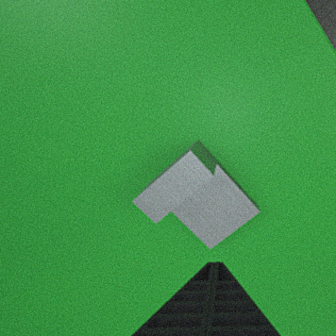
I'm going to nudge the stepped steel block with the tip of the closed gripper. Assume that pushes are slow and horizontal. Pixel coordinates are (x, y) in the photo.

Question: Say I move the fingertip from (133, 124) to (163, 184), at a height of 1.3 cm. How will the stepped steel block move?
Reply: It slides, and turns counterclockwise by about 15° (seen from above).
